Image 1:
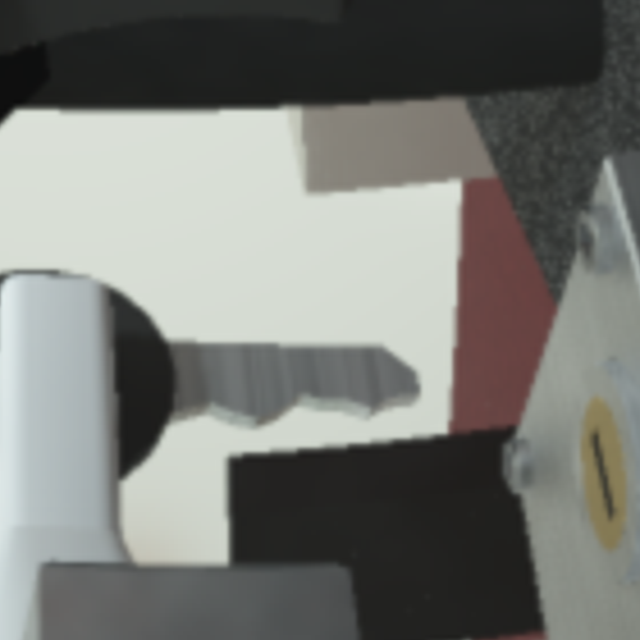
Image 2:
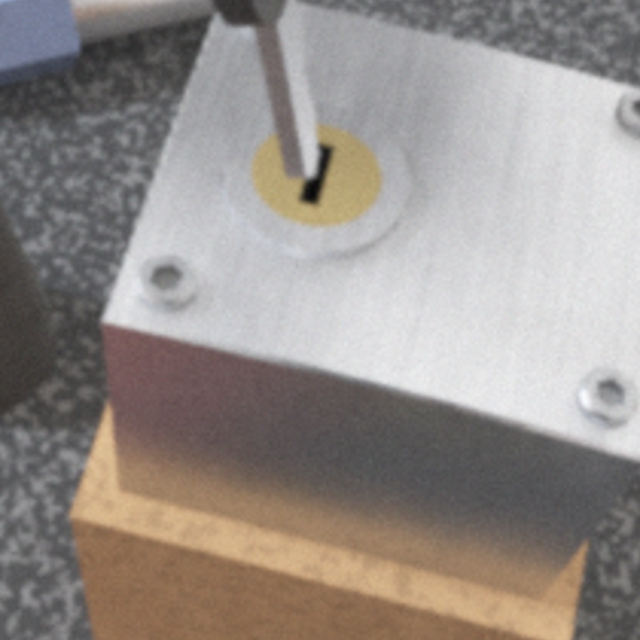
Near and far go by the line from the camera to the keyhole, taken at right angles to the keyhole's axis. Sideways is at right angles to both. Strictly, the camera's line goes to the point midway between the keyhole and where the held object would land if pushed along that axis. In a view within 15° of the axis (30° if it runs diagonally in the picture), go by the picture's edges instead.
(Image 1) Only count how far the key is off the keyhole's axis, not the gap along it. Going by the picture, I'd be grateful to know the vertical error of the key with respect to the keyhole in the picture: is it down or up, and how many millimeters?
Up, 10 mm
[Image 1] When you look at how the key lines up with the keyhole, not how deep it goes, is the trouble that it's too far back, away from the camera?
Yes
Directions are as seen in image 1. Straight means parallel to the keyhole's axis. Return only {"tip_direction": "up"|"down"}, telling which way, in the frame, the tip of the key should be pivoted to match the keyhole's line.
{"tip_direction": "up"}
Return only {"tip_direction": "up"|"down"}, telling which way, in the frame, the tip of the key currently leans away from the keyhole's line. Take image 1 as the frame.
{"tip_direction": "down"}
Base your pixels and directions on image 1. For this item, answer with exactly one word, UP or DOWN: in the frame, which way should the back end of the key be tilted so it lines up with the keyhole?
DOWN
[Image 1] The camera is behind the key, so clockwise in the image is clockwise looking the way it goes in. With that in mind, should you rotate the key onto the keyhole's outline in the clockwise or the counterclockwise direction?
Rotate it in the clockwise direction.
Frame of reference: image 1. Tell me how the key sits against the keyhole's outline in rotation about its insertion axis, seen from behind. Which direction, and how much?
Counterclockwise, 5 degrees
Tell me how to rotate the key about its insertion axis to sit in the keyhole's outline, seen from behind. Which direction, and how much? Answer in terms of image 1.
Clockwise, 5 degrees
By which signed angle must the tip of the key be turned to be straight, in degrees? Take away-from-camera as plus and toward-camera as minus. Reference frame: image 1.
-11°
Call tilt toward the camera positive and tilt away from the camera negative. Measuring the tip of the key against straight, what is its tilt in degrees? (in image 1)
-11°
